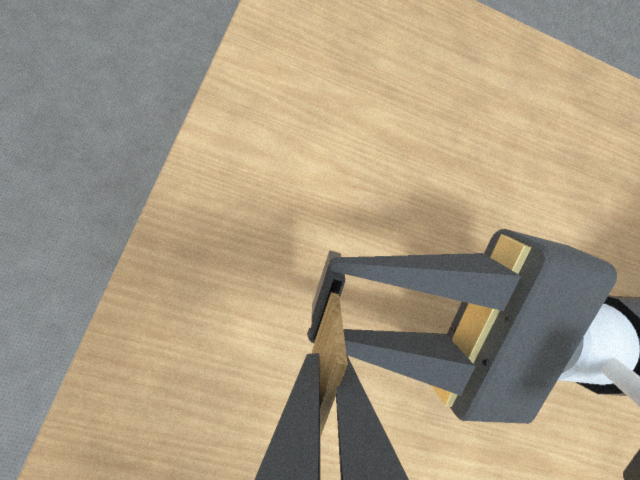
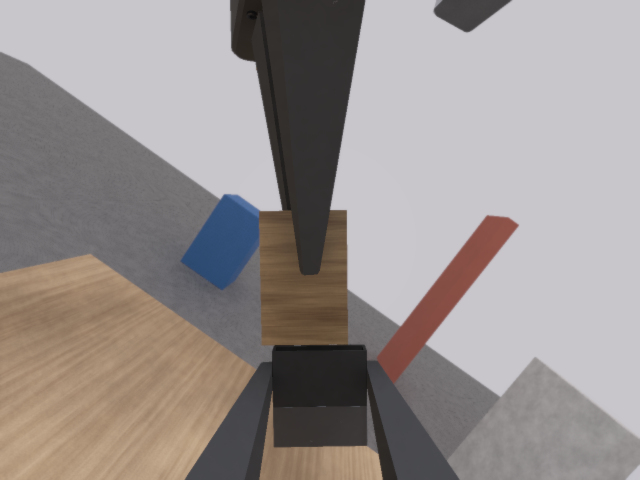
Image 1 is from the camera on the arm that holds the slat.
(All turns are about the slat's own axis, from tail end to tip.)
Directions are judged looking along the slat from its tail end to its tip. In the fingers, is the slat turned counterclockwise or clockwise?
clockwise
